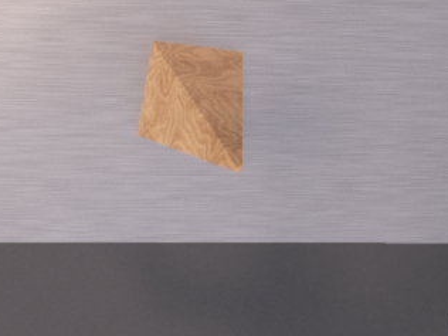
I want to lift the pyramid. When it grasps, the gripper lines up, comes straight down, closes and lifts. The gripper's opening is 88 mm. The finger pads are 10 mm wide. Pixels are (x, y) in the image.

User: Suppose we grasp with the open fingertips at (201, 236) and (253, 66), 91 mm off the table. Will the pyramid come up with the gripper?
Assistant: Yes
